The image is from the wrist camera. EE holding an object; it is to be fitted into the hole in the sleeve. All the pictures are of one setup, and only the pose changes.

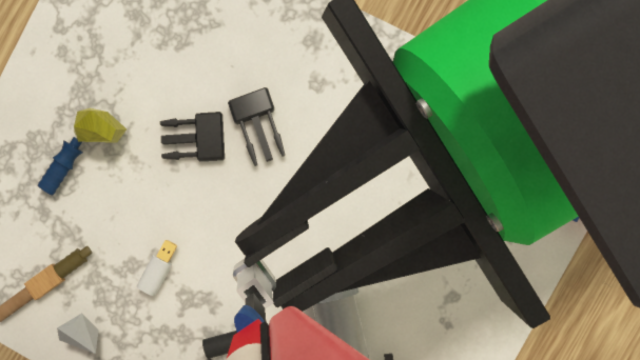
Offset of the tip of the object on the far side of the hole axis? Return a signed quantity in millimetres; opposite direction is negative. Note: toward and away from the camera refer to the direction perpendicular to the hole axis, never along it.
0.0
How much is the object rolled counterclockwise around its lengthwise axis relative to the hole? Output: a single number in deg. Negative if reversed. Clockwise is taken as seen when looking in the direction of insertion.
0
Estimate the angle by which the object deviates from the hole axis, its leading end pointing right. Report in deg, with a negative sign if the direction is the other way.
0
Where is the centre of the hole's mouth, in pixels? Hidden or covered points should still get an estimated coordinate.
(255, 296)
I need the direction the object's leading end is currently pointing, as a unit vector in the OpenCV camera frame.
[0.02, -0.20, 0.98]
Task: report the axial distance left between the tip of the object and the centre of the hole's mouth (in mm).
5.3 mm

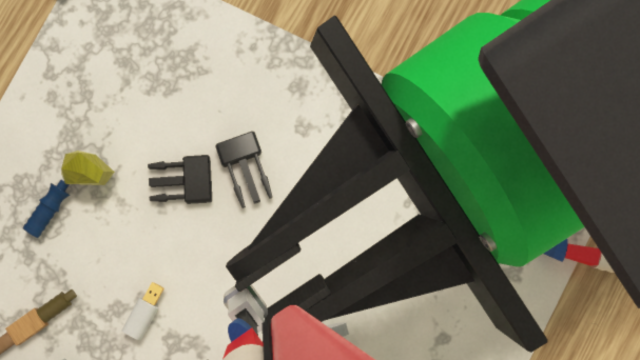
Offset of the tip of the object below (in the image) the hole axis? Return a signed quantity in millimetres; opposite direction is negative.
0.0
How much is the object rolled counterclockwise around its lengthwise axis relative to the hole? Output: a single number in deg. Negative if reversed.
0
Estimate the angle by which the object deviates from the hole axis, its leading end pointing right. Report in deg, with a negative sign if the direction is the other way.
0
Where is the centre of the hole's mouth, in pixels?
(246, 320)
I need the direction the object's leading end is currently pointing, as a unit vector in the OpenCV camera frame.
[-0.01, -0.10, 0.99]
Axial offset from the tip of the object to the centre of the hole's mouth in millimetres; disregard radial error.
Hard to tell when looking along the axis: probably 0 to 12 mm. A look from the side would help.

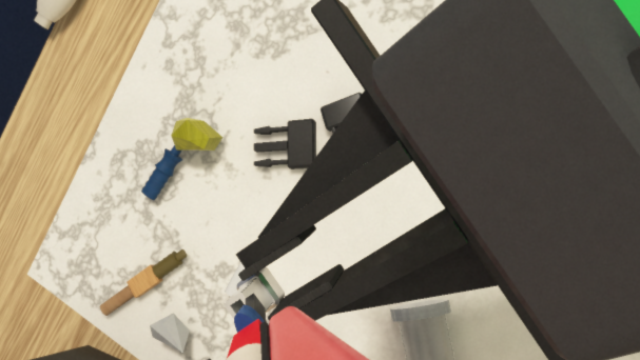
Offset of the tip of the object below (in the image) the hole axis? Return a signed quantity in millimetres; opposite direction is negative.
-2.9
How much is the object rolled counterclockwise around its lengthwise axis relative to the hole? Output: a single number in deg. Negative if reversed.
-1
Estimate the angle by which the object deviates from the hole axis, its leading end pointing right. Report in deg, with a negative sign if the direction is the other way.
-16
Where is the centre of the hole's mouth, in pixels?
(241, 311)
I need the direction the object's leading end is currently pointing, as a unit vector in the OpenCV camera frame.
[0.02, -0.20, 0.98]
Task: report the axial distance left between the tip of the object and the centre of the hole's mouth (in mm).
0.8 mm

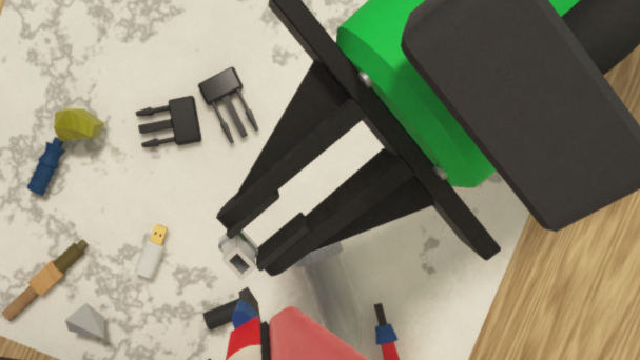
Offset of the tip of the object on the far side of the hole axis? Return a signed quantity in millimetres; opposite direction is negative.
1.0
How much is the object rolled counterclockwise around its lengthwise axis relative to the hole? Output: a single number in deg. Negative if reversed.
-10
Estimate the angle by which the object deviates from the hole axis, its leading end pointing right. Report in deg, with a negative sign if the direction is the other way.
0
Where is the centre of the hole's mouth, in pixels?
(239, 264)
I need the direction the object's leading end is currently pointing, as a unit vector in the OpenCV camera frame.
[-0.02, -0.25, 0.97]
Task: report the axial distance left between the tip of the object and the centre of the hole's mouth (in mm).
26.2 mm

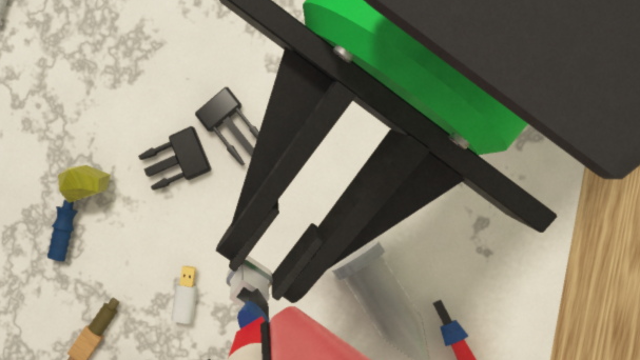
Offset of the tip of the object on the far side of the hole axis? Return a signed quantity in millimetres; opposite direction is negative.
0.0
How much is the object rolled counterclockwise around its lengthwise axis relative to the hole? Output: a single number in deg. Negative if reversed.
-22
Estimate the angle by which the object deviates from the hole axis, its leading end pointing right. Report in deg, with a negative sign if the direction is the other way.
1
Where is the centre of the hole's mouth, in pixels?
(249, 298)
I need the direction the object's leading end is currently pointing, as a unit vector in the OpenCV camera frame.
[0.03, -0.23, 0.97]
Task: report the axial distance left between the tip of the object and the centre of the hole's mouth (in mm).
0.2 mm

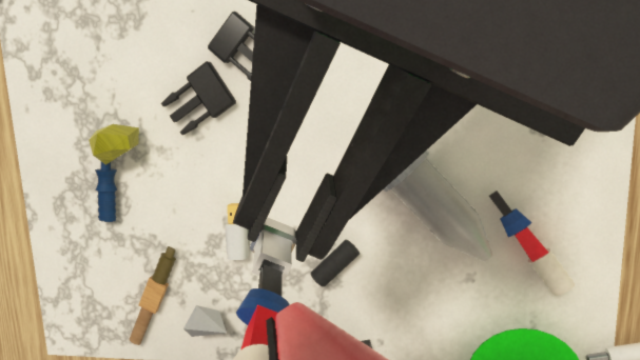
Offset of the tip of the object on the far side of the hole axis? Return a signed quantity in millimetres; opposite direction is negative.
-0.1
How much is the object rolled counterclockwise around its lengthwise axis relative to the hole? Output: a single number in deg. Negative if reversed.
0
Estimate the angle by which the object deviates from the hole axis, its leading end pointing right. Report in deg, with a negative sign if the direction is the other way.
0
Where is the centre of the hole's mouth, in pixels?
(271, 268)
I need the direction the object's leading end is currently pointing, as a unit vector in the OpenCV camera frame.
[0.07, -0.37, 0.92]
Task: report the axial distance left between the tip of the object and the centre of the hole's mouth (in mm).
2.3 mm

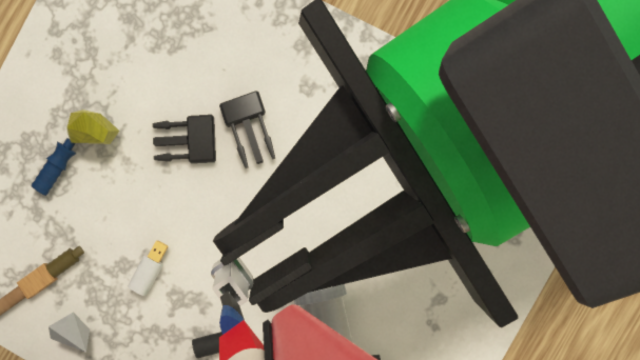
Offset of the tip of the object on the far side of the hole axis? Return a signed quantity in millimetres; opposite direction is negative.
-1.3
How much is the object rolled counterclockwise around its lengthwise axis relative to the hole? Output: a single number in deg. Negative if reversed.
0
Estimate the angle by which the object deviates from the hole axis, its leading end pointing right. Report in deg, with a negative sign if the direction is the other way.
-8
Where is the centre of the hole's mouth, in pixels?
(230, 294)
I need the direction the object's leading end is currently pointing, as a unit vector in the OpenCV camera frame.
[-0.12, -0.24, 0.96]
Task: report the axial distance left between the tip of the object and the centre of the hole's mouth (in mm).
9.7 mm

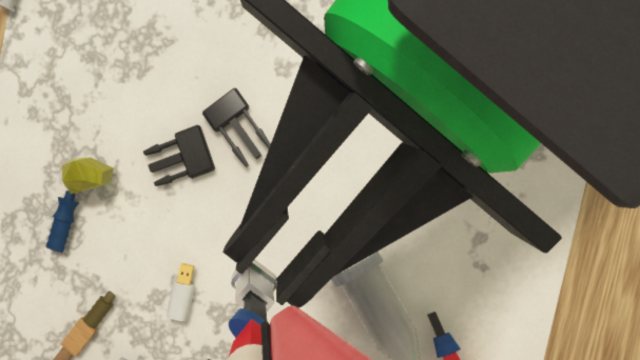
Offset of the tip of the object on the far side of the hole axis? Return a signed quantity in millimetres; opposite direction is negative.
0.0
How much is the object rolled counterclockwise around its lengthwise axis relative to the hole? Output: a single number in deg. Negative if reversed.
0
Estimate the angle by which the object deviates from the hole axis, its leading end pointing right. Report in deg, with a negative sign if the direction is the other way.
0
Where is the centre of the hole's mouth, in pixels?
(254, 301)
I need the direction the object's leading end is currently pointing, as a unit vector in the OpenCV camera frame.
[0.01, -0.20, 0.98]
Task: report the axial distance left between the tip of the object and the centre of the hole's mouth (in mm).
1.5 mm
